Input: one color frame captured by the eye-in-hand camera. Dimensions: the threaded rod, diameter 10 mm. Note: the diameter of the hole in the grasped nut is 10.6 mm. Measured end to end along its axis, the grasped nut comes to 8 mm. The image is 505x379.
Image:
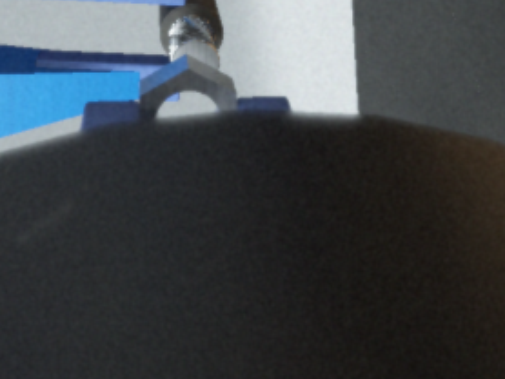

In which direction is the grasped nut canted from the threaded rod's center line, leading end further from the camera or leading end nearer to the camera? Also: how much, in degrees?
further, 4 degrees

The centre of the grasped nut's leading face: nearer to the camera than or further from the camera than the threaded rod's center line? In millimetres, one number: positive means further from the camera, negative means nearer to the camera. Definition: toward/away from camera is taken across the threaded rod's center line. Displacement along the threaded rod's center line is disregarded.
+0.6
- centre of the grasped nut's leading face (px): (186, 103)
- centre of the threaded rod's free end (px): (195, 63)
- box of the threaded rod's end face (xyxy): [171, 40, 219, 84]
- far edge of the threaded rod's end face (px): (198, 84)
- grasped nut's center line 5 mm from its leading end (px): (187, 113)
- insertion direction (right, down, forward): [-0.10, -0.34, 0.94]
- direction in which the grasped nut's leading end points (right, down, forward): [-0.09, -0.26, 0.96]
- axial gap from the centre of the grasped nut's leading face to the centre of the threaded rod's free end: 16.5 mm
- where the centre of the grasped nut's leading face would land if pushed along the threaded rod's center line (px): (183, 67)
